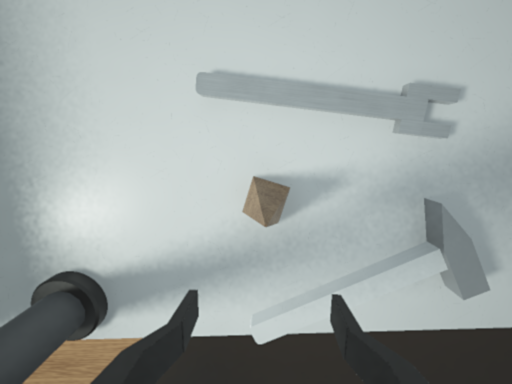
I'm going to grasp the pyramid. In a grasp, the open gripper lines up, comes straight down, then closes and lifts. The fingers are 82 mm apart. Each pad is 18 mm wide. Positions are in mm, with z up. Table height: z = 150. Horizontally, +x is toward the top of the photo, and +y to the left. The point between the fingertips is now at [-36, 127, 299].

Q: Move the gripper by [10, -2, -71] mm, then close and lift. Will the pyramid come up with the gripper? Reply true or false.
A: false

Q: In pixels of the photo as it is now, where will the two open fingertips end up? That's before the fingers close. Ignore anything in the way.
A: [222, 244] and [313, 246]

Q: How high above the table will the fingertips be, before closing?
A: 79 mm
